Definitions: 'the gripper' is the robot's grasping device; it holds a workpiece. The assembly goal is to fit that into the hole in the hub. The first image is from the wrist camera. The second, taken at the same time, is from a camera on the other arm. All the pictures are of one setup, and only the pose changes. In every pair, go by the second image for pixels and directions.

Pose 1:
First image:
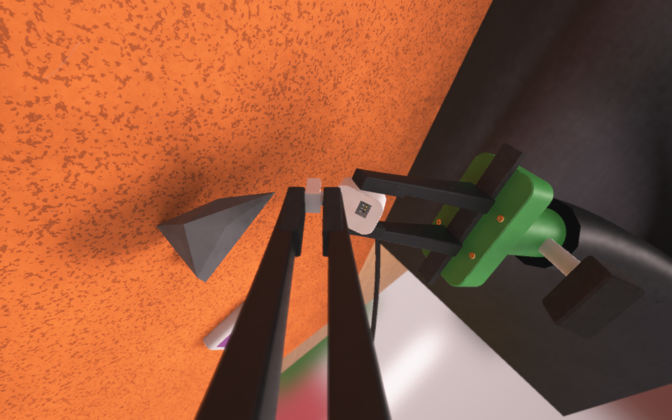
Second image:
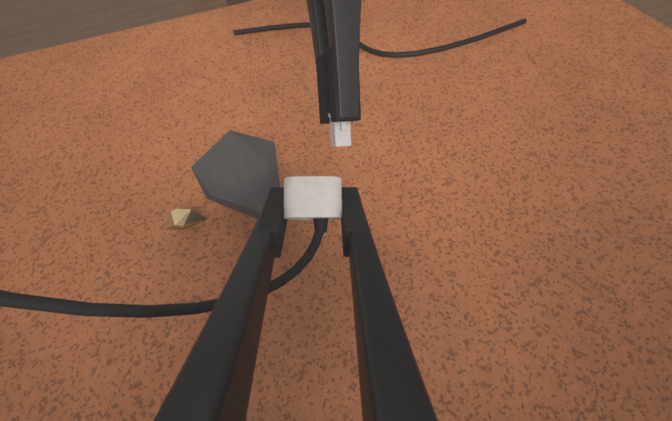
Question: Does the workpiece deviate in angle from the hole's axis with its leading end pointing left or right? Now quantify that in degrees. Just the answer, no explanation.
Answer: Right, 3°

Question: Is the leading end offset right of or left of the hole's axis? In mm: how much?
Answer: Right, 9.8 mm

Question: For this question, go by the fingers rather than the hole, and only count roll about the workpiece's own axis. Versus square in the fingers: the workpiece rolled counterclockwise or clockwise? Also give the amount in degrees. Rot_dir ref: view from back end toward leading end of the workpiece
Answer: Clockwise, 1°

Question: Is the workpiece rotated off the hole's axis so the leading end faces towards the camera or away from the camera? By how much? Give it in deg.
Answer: Away, 17°

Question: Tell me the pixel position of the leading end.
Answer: (341, 146)

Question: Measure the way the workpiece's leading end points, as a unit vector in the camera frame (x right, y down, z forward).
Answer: [0.06, 0.97, 0.23]

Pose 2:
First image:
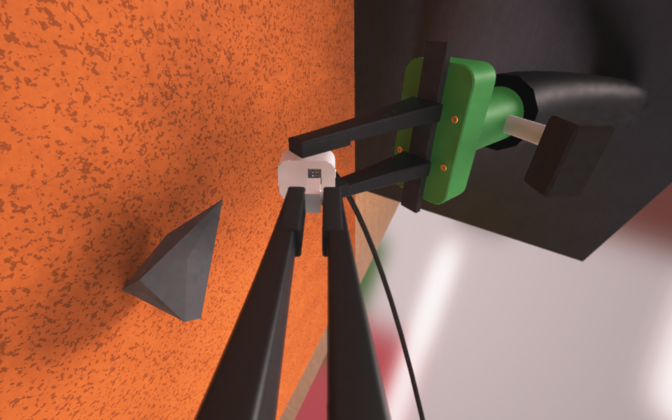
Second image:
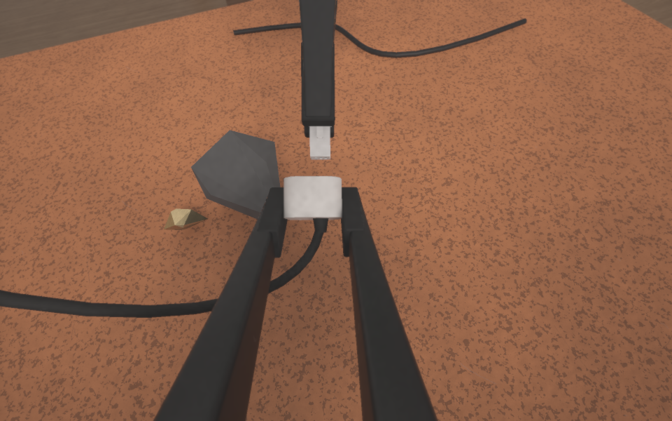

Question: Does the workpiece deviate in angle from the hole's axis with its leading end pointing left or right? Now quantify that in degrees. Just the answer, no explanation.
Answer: 0°

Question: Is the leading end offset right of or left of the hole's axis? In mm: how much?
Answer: 0.0 mm

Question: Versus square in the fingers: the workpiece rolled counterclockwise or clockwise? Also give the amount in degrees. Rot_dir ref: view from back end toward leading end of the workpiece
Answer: 0°

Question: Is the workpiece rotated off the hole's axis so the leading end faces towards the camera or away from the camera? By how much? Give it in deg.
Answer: 0°

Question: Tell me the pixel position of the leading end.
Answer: (320, 158)

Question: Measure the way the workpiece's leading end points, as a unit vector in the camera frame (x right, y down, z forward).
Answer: [0.01, 1.00, -0.07]

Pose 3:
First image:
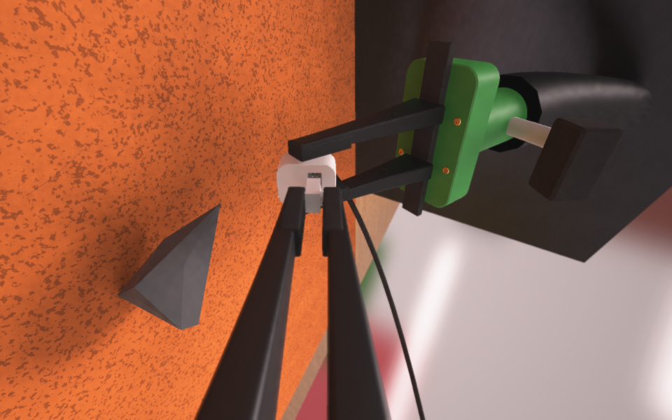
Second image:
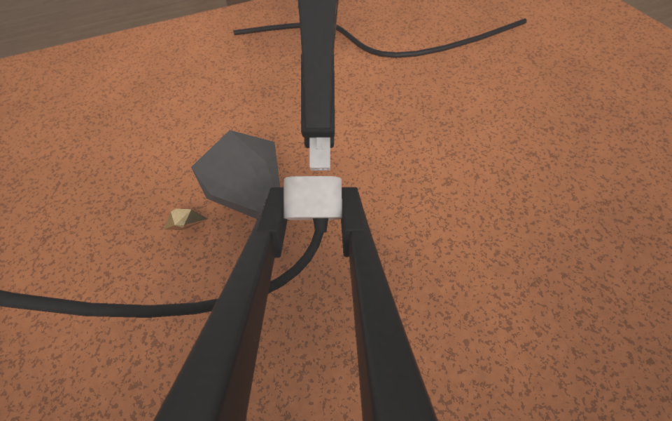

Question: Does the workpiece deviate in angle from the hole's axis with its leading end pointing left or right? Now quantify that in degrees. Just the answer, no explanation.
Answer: 0°

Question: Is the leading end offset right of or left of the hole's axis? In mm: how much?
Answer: Left, 0.1 mm

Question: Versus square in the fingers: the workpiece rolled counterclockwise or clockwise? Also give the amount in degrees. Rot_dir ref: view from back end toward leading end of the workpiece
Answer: 0°

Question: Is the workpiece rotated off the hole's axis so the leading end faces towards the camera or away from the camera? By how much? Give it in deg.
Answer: 0°

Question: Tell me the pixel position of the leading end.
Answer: (320, 169)

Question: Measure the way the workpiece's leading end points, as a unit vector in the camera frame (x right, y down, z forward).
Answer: [0.01, 1.00, -0.07]
